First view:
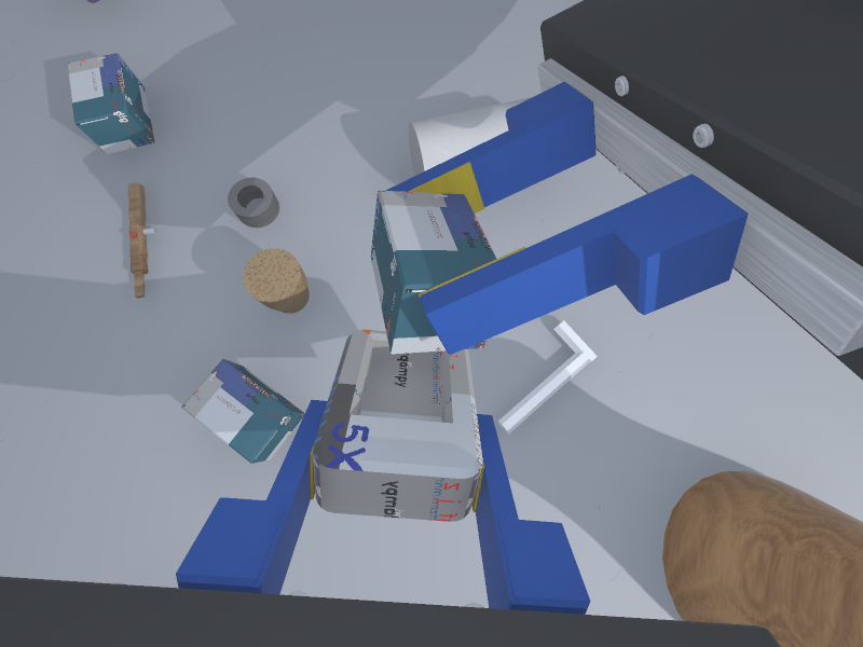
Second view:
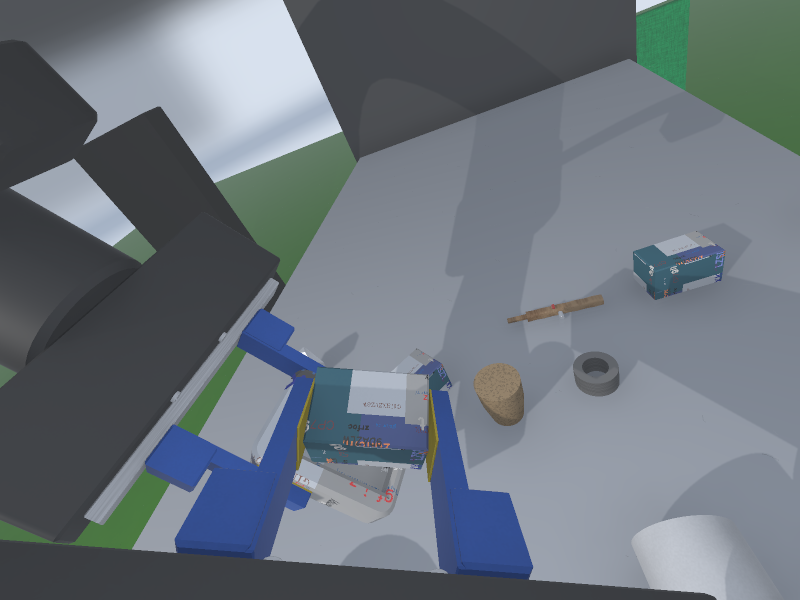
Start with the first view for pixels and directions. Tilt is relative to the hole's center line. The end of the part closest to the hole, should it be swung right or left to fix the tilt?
It should be swung right.

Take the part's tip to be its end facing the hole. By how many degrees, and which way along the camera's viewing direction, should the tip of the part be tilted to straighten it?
15° toward the camera

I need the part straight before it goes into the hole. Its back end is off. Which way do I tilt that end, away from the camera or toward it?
Away from the camera.

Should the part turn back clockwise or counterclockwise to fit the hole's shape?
clockwise

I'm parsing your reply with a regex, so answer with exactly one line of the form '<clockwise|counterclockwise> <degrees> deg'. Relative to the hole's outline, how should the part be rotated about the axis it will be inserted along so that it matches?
clockwise 16 deg

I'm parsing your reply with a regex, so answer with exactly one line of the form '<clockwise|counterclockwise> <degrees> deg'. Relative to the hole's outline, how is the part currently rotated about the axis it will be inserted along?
counterclockwise 16 deg

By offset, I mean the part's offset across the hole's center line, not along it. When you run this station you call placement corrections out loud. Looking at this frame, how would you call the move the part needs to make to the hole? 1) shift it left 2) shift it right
1

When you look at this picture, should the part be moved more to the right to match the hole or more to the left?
left
